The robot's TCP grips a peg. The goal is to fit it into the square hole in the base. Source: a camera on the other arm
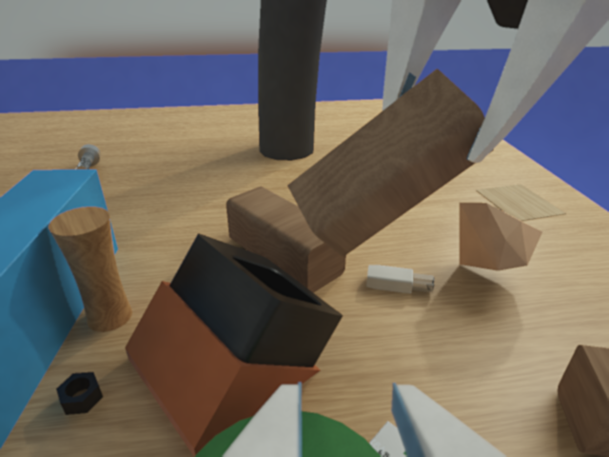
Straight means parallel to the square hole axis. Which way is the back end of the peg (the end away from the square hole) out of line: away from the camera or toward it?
Toward it
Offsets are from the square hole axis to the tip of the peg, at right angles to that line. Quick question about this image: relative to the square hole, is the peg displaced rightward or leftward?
It's displaced rightward.
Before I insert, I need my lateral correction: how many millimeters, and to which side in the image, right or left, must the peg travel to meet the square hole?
2.9 mm, left
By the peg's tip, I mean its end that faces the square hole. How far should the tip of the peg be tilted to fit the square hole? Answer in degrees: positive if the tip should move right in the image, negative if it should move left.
+23.3°
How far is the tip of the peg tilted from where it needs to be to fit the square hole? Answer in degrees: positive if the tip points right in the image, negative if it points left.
-23.3°
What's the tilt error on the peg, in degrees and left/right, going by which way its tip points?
23.3° left
